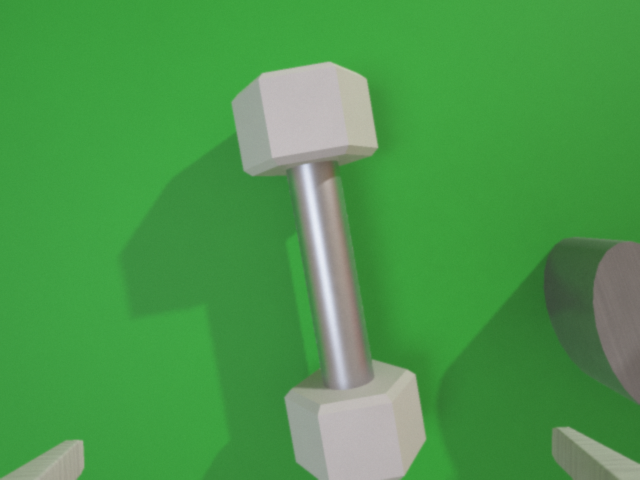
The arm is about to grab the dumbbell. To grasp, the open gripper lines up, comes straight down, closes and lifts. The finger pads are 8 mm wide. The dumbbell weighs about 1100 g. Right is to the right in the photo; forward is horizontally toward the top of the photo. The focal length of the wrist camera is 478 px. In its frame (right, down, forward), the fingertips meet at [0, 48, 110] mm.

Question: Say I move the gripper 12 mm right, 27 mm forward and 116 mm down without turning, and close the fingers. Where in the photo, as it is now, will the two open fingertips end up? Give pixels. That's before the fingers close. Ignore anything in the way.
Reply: [227, 273] and [457, 268]

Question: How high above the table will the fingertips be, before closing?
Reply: 21 mm

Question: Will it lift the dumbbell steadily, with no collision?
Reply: Yes

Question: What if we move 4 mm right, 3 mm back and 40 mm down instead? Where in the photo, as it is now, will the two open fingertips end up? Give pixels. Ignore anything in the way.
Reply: [159, 399] and [502, 391]
